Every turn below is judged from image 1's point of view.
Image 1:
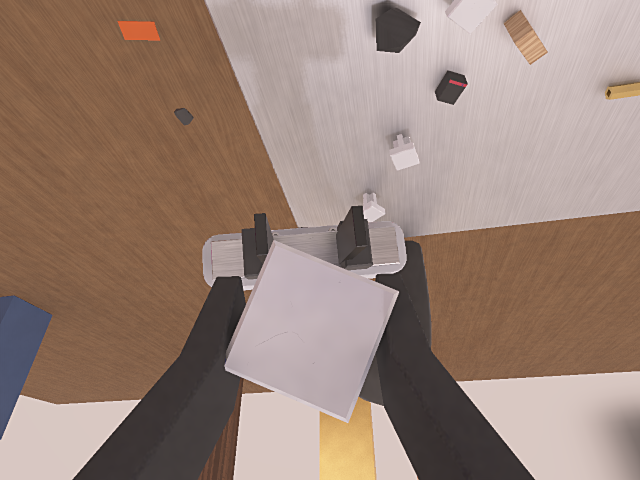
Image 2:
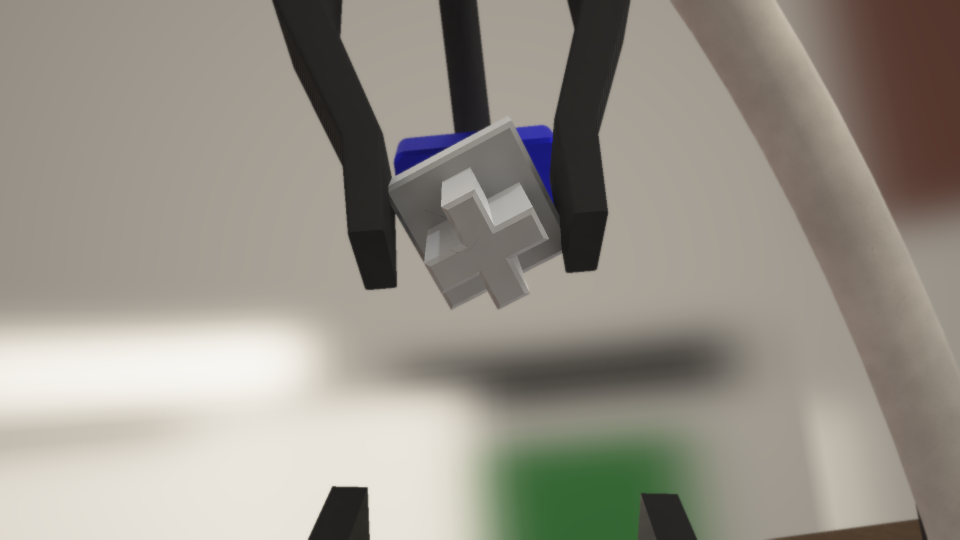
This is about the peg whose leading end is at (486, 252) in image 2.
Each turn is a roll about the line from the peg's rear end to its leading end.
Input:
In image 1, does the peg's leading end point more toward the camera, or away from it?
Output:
away

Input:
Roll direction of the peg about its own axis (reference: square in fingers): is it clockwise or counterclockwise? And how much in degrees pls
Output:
23° clockwise
